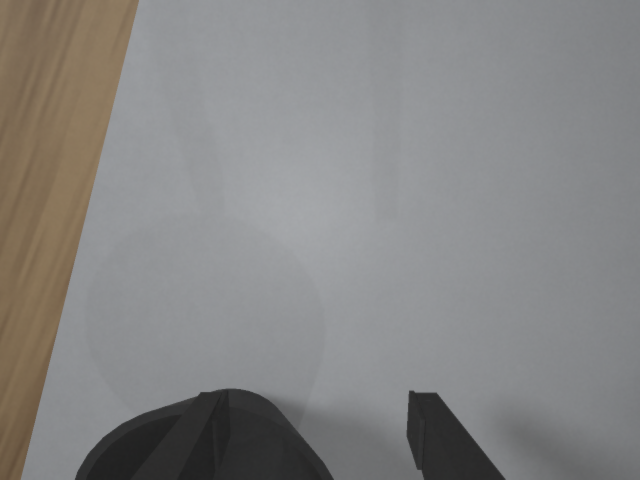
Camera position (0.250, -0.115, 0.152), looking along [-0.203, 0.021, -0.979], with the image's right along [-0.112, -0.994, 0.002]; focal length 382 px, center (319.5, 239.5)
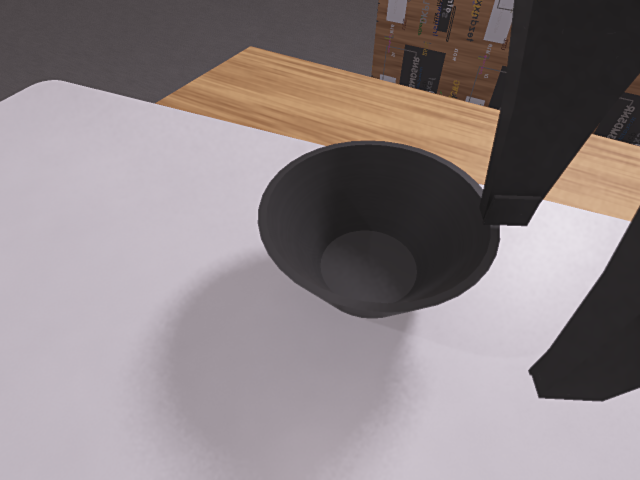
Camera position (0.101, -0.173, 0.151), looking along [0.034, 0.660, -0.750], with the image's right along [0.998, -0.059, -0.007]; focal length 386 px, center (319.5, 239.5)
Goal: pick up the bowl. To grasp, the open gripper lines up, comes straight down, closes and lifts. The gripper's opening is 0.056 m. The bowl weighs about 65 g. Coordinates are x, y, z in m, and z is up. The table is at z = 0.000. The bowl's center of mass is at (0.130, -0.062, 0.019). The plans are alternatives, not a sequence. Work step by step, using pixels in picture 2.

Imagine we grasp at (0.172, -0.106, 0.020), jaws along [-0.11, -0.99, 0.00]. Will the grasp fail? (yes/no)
Open fingertips: (522, 402) and (484, 266)
Their height above the table: 0.020 m
Way in: a finger hits the bowl at (498, 232).
Answer: yes

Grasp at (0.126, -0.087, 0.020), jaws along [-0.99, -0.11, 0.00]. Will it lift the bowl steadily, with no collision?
Open fingertips: (302, 301) and (437, 281)
Their height above the table: 0.020 m
Way in: a finger hits the bowl at (302, 287).
Answer: No.
